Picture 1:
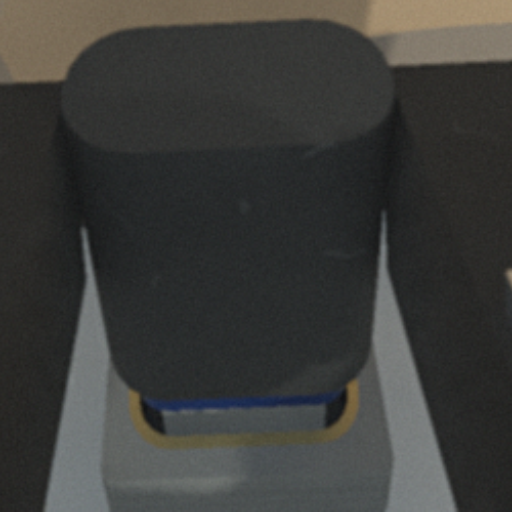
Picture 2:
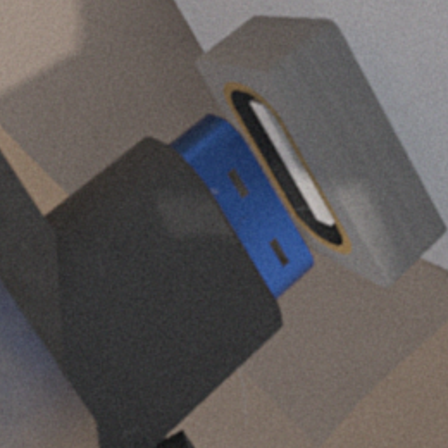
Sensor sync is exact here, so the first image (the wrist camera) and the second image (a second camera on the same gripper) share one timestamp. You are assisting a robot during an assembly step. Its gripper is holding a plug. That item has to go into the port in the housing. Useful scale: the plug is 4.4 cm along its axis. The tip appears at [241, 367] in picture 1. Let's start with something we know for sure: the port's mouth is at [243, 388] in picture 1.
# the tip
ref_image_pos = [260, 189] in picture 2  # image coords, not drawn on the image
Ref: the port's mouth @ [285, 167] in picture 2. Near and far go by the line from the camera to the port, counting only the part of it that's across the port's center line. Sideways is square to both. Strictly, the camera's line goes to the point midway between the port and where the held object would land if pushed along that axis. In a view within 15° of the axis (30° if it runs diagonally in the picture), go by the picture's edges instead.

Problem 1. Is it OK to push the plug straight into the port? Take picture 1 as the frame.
Yes. It's lined up and straight, so push it straight in.

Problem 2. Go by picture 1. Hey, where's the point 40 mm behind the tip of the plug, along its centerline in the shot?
[228, 114]

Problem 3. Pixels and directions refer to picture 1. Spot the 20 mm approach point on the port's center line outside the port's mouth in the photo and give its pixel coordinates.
[237, 283]

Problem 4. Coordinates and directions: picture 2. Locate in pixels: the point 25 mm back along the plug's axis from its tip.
[94, 330]

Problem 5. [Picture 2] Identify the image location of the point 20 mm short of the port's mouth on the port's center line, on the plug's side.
[159, 275]

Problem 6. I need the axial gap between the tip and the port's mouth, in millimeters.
4.2 mm

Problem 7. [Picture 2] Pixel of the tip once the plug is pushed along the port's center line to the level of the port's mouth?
[285, 167]

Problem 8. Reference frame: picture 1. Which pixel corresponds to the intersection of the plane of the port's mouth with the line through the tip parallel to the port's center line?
[242, 387]
